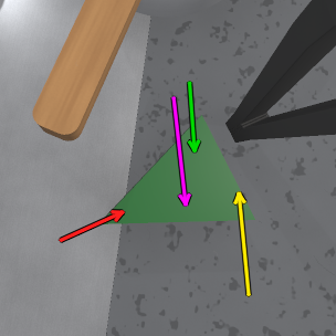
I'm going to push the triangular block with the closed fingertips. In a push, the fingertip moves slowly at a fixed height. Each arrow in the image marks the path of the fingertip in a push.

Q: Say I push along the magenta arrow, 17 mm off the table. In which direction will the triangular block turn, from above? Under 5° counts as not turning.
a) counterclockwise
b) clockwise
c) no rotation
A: b
